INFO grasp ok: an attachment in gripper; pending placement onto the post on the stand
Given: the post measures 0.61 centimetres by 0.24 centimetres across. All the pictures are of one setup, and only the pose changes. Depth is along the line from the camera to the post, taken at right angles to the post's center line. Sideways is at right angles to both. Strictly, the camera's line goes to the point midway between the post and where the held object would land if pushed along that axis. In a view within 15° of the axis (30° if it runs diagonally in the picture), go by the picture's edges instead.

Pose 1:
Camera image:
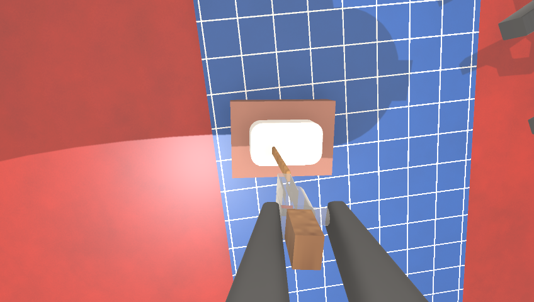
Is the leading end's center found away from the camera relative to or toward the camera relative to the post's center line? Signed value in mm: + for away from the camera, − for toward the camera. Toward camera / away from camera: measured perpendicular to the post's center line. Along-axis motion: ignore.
-2.8
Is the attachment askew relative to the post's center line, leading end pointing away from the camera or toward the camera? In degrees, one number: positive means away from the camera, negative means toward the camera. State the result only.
1
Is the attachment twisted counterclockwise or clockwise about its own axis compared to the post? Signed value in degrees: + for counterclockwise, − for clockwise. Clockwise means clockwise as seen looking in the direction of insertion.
-4
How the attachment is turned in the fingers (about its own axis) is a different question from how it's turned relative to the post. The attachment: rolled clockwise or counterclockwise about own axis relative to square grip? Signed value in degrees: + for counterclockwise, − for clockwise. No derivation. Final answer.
-4
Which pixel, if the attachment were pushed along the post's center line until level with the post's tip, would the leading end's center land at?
[279, 175]
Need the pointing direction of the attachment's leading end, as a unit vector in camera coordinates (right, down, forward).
[-0.05, -0.22, 0.97]

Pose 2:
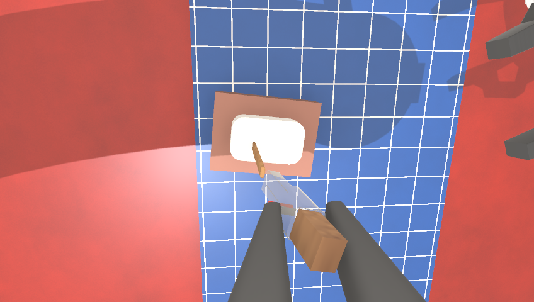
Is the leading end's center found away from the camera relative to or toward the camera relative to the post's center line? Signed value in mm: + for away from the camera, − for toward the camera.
0.9
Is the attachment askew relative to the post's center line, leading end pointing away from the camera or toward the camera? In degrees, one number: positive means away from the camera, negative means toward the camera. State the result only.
-5
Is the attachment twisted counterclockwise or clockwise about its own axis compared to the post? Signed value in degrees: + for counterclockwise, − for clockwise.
-11
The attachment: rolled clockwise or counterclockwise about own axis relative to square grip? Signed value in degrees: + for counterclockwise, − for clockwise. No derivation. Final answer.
-17
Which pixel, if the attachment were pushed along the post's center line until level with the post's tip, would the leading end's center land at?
[267, 173]
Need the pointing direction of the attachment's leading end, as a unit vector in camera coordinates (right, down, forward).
[-0.26, -0.26, 0.93]

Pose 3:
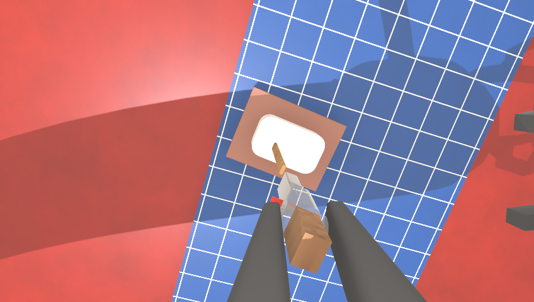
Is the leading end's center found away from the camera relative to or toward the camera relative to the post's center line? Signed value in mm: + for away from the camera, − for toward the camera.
0.1
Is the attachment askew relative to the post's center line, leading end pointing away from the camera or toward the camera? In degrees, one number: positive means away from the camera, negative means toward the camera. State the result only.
0
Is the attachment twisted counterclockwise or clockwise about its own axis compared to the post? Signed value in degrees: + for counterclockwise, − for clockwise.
0
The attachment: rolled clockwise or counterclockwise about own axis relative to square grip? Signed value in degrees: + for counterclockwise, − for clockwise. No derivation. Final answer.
-23
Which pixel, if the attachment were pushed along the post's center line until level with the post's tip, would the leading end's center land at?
[282, 170]
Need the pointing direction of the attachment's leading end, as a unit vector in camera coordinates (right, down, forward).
[-0.03, -0.23, 0.97]

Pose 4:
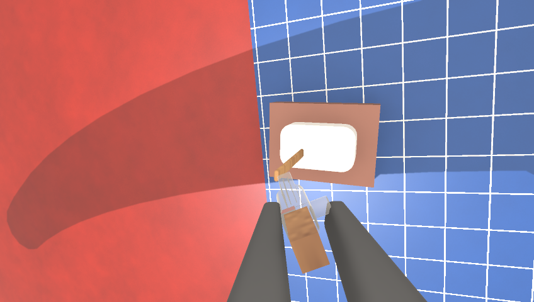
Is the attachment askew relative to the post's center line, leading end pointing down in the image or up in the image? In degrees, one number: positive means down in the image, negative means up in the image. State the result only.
-1
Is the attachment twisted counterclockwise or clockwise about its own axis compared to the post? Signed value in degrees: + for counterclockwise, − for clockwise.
21
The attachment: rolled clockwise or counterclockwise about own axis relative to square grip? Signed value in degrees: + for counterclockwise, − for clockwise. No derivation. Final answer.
21
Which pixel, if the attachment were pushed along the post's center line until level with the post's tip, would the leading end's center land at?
[292, 176]
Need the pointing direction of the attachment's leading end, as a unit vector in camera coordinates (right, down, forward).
[-0.03, -0.23, 0.97]

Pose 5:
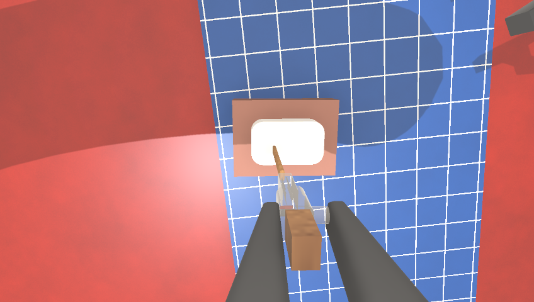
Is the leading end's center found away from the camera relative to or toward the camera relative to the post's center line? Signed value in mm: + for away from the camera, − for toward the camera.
0.0
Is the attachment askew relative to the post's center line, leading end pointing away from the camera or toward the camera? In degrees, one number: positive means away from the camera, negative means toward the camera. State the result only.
0
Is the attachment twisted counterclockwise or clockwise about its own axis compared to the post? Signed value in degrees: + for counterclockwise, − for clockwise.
0
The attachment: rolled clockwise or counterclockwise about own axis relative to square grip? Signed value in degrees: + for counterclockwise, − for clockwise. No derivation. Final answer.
0
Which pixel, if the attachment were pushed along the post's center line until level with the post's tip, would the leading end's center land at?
[282, 175]
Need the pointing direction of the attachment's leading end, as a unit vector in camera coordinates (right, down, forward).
[-0.03, -0.23, 0.97]

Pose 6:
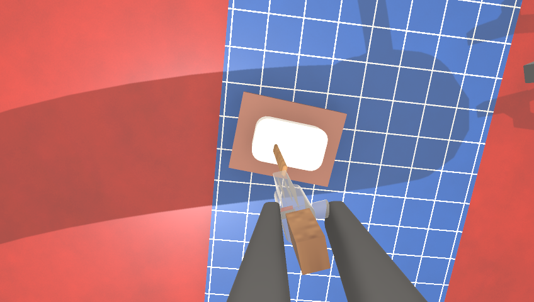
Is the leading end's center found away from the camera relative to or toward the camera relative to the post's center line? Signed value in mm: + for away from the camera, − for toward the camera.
0.6
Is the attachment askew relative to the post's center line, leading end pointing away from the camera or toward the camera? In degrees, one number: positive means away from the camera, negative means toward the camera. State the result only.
-4
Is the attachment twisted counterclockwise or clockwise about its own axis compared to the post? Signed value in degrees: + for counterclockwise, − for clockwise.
24
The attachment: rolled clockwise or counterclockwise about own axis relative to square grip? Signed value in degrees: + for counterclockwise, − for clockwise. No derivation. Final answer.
12
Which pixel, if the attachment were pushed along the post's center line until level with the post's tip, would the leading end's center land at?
[279, 174]
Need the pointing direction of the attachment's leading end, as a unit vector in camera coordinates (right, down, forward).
[-0.09, -0.26, 0.96]

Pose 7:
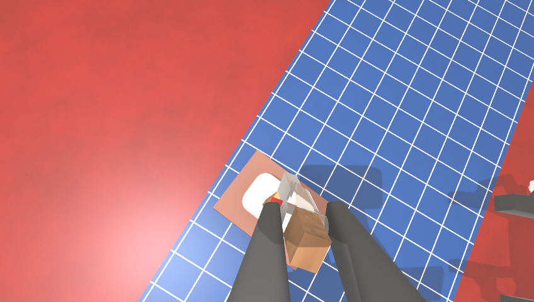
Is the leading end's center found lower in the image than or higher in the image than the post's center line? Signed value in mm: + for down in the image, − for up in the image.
-3.3
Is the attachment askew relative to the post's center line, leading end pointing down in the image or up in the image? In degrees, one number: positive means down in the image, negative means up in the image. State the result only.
-27
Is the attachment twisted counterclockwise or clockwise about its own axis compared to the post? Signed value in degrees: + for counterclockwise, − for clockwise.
16
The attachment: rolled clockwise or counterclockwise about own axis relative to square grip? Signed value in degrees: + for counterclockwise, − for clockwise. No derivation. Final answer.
-22
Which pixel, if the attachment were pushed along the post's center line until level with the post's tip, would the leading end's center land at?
[279, 188]
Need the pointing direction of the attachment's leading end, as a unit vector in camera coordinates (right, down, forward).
[-0.03, -0.23, 0.97]

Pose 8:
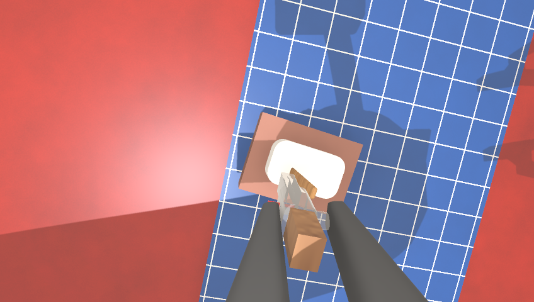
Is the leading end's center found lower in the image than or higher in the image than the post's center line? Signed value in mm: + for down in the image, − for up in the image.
-5.8
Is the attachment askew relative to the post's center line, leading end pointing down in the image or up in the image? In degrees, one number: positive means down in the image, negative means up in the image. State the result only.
-7
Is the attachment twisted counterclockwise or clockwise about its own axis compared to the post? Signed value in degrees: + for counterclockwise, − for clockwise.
6
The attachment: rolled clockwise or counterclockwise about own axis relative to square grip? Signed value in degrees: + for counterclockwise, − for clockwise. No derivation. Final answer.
-12
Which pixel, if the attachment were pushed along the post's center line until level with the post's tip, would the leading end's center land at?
[285, 182]
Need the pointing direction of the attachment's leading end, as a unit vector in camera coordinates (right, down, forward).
[-0.03, -0.23, 0.97]
